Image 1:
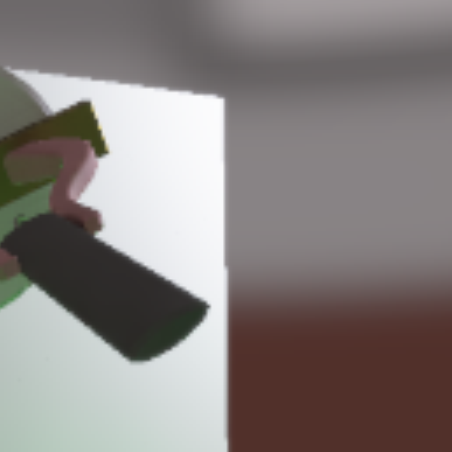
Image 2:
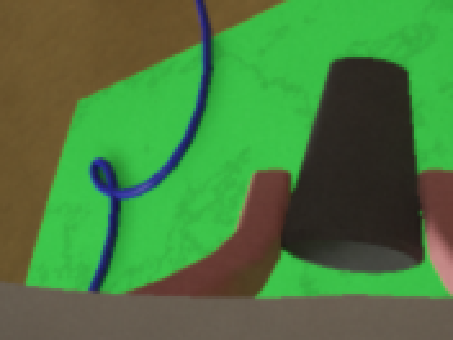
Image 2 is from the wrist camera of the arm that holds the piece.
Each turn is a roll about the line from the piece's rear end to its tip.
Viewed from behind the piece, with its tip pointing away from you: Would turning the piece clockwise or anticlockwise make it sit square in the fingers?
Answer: Anticlockwise
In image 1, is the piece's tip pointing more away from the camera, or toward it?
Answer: Toward
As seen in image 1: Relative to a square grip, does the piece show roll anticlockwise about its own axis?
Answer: Yes
